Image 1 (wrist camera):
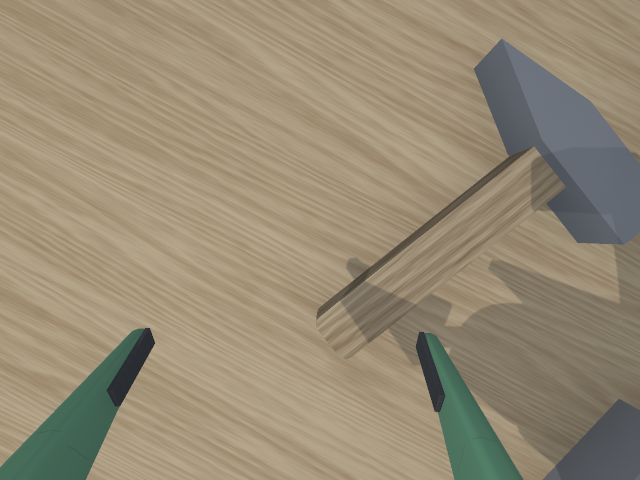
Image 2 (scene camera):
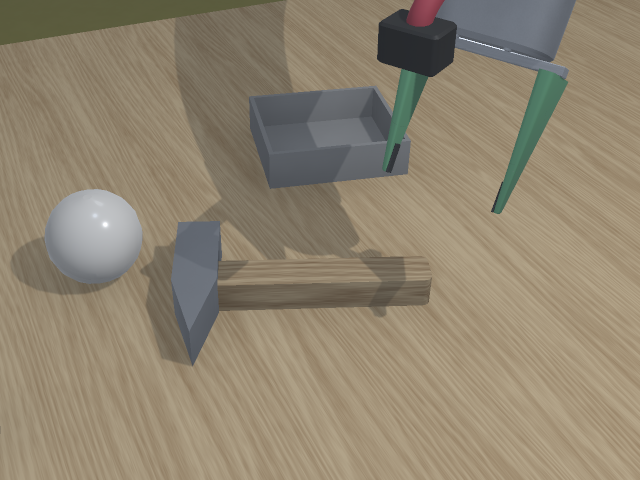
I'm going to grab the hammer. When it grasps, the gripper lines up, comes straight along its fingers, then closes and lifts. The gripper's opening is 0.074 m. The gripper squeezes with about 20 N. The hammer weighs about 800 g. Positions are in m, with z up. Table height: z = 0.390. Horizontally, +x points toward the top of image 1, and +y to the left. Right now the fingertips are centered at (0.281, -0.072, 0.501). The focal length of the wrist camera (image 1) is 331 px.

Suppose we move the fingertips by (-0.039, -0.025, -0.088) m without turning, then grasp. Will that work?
No

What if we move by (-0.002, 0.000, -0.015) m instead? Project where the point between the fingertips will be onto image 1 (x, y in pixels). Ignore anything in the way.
(289, 329)

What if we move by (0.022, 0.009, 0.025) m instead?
(228, 267)
